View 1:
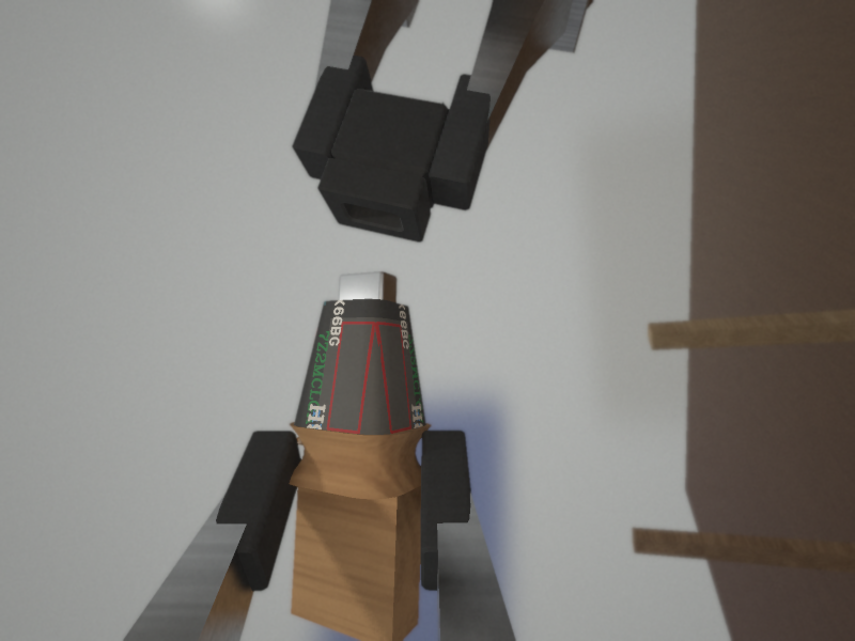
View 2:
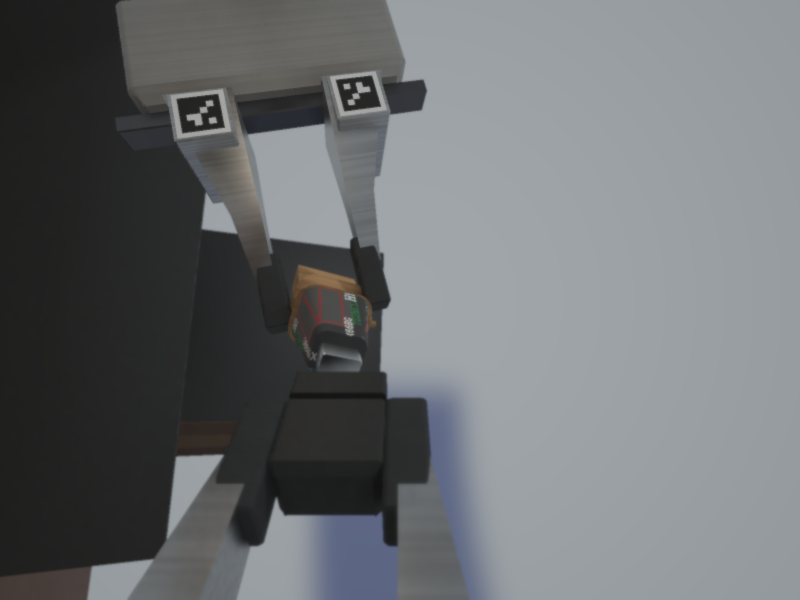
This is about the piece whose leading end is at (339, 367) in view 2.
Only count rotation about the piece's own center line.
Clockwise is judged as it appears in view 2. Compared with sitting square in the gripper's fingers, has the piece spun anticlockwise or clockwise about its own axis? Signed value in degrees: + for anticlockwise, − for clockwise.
-27

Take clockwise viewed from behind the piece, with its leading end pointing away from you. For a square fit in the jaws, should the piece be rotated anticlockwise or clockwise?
Clockwise
